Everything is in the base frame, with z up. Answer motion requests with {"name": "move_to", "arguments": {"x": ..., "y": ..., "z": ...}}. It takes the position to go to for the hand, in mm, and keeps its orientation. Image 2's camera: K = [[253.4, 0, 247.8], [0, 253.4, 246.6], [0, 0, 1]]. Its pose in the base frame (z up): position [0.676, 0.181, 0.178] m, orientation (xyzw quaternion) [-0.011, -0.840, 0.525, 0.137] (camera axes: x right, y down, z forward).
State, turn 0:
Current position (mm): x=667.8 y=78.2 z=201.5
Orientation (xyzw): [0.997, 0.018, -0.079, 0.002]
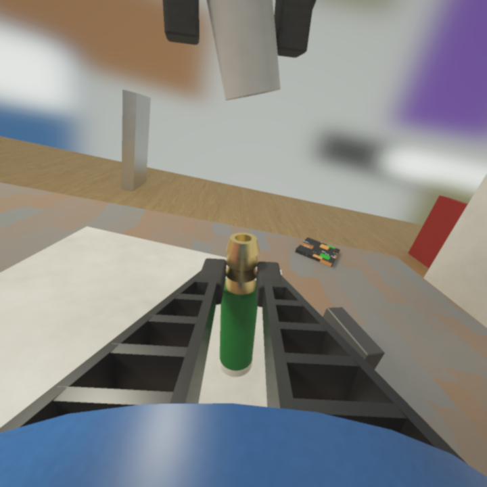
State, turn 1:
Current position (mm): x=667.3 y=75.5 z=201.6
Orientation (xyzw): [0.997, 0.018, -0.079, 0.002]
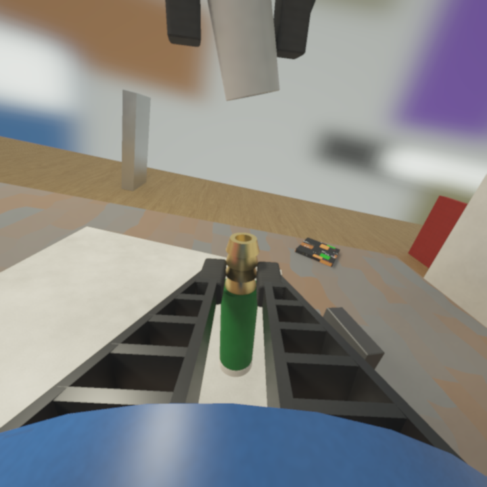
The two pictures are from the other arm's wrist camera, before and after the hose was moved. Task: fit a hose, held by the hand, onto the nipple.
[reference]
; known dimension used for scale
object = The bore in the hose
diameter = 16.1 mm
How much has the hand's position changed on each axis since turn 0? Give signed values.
x=-0.5 y=-2.7 z=0.1
